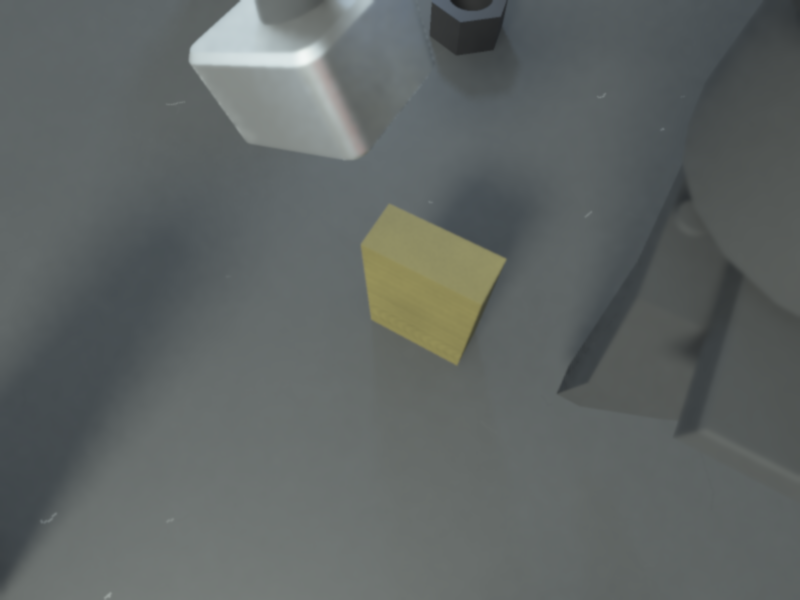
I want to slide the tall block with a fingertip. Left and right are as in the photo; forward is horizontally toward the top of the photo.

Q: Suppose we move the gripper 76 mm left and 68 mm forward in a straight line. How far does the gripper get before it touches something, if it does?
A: About 34 mm
